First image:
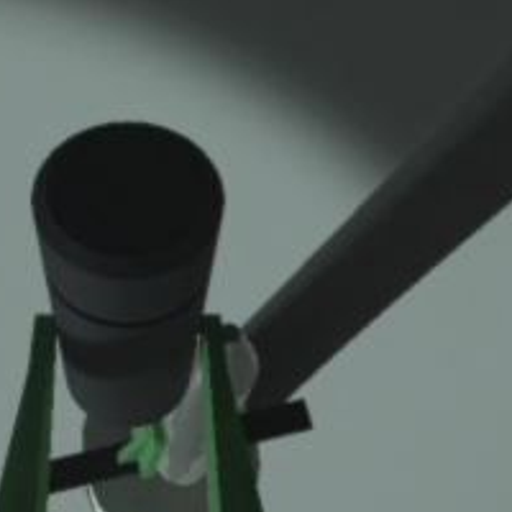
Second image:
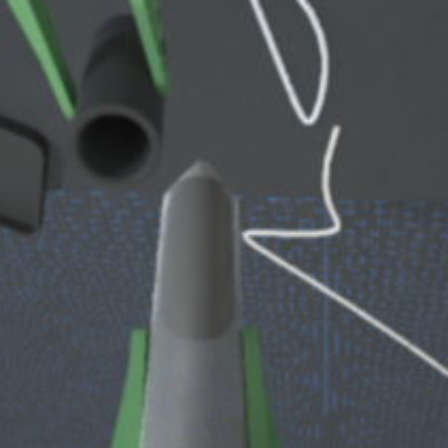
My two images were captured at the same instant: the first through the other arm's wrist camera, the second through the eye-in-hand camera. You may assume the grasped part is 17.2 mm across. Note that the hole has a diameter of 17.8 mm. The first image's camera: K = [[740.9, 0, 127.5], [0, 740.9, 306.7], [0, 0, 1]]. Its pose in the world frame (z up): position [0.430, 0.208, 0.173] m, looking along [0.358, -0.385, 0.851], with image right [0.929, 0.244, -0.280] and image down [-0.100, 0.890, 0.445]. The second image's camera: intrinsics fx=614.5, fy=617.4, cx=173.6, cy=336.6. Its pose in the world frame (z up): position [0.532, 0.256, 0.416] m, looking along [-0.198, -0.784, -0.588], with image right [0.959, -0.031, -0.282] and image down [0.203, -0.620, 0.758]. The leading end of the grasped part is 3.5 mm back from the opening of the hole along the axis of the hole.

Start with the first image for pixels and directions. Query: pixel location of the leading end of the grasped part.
(229, 332)

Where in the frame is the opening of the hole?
(127, 368)

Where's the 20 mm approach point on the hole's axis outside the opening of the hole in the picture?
(127, 405)

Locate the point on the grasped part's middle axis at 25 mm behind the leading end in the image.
(211, 379)

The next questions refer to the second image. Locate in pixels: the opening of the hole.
(114, 149)

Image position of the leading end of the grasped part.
(201, 168)

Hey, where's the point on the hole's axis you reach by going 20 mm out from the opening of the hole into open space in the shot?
(108, 196)

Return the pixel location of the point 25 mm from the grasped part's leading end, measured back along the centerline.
(199, 233)

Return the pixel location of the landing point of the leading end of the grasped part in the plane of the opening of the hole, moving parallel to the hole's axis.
(201, 160)

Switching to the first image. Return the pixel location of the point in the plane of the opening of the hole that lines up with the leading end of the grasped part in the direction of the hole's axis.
(232, 325)

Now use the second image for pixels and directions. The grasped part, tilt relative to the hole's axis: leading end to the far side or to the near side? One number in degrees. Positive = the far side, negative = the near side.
-1

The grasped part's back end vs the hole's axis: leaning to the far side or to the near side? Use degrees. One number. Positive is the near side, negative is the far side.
-1

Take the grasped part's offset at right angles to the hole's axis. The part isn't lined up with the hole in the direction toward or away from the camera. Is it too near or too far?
Too far

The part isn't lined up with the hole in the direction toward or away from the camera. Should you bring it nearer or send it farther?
Nearer

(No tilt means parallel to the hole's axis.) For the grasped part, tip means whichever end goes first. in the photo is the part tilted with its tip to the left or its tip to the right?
right
